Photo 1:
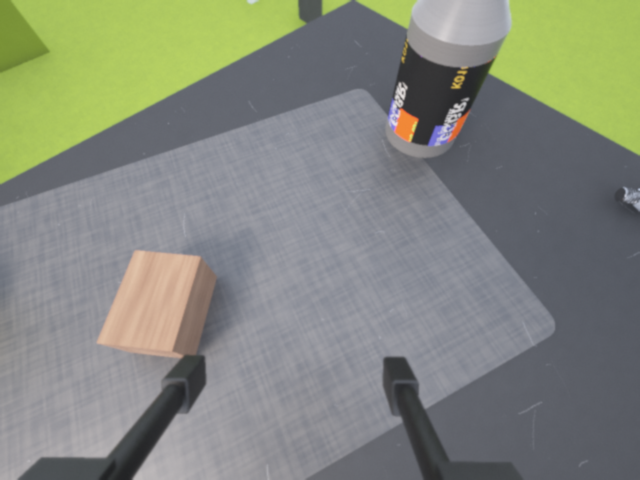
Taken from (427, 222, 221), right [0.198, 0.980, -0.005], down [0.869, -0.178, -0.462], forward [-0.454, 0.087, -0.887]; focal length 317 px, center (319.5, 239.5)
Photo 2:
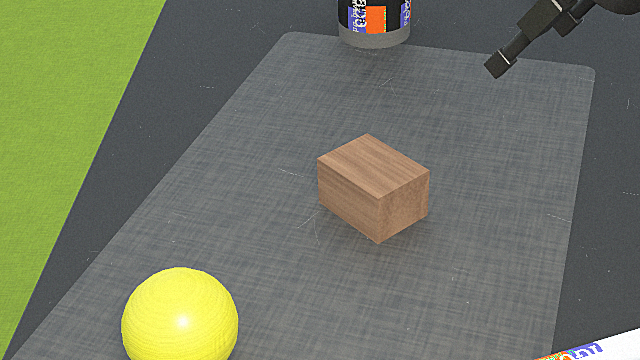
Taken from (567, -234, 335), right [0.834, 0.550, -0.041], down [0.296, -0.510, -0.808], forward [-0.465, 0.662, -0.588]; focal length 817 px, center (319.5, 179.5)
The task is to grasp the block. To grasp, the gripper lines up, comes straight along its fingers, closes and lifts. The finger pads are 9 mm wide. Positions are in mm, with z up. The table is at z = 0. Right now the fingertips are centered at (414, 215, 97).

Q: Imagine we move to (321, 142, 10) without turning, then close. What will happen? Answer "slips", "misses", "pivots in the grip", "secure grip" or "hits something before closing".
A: secure grip

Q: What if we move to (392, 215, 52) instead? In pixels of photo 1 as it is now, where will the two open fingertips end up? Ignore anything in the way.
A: (233, 334) and (355, 335)

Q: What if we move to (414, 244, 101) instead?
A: (284, 351) and (462, 353)
